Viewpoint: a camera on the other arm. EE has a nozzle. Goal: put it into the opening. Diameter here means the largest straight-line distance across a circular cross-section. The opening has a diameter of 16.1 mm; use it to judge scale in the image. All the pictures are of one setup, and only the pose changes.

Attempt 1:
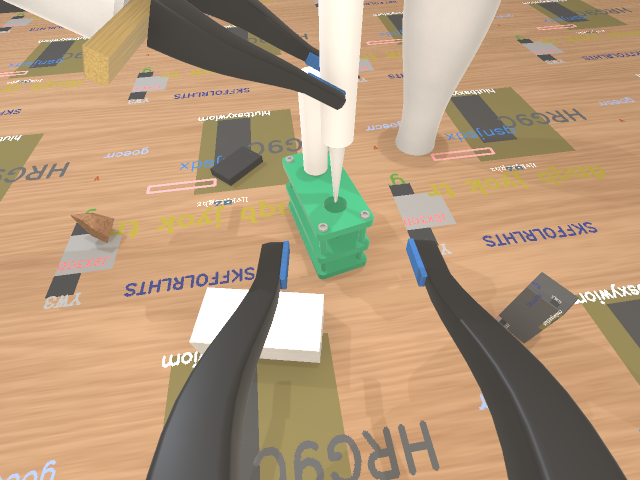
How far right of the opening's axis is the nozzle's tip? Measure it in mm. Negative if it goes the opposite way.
0.0

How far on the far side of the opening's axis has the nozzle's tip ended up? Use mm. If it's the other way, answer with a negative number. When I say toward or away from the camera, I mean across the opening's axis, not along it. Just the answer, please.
-0.1

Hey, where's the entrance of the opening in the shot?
(335, 204)

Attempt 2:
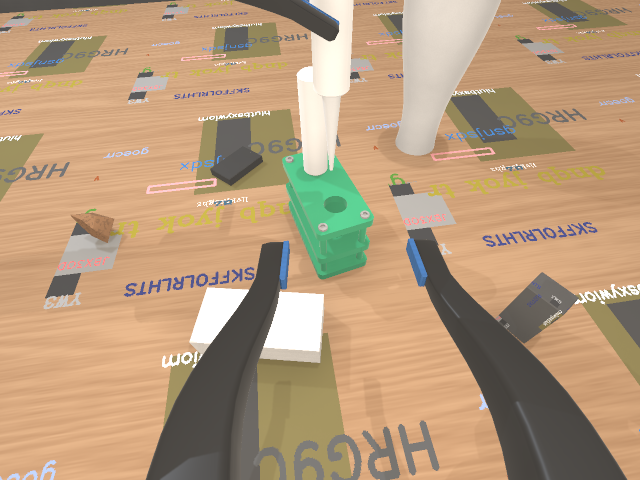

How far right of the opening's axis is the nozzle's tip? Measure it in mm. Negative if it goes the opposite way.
-3.1

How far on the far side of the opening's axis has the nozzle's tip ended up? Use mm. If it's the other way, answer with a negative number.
0.3

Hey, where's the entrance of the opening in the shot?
(335, 204)
